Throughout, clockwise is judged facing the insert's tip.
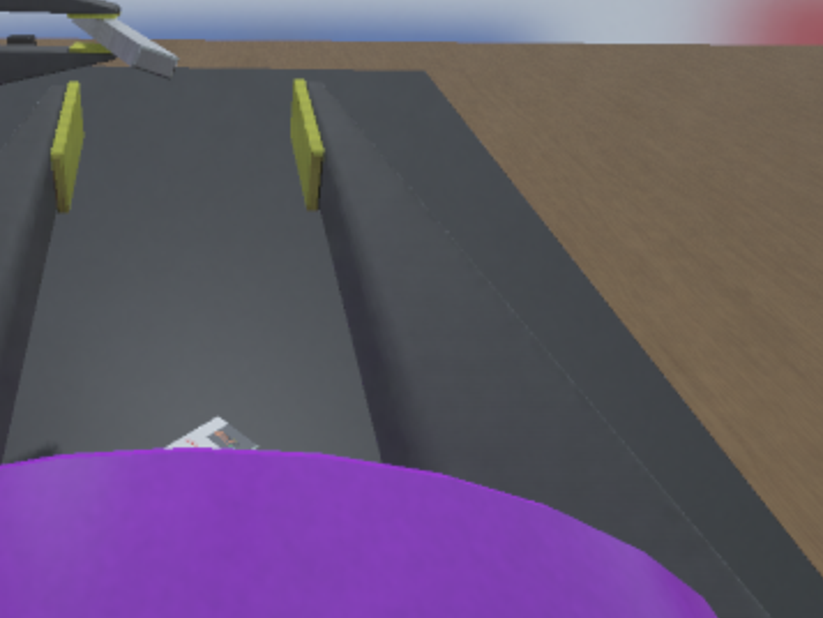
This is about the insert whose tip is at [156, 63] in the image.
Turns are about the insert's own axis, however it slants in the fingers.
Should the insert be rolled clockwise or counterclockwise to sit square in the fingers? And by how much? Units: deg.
24° counterclockwise
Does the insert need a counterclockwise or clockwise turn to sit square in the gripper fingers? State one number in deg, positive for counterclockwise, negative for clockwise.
+24
